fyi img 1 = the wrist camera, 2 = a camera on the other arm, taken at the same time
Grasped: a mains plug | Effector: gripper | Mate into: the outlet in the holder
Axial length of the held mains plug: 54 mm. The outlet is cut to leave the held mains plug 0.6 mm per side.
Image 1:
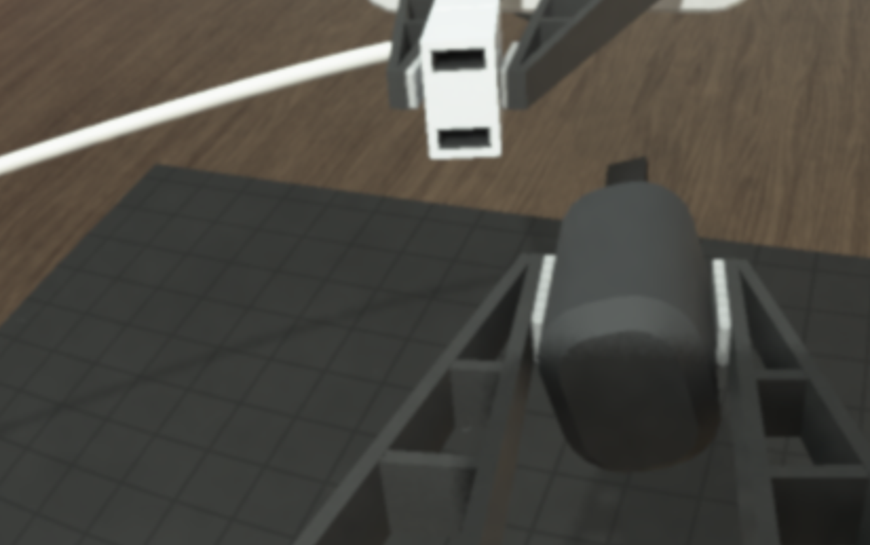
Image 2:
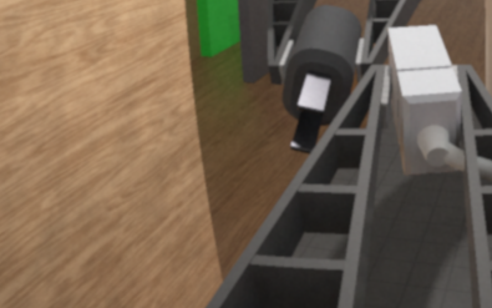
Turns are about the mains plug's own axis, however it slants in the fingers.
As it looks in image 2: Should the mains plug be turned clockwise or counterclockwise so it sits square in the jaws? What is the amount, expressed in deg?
Counterclockwise, 16°
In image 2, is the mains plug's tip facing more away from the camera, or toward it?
Toward
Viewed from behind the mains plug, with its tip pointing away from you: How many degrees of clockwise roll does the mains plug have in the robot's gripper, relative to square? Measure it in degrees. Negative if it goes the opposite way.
-16
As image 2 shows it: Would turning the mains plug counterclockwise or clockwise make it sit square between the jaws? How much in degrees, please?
Counterclockwise, 16°
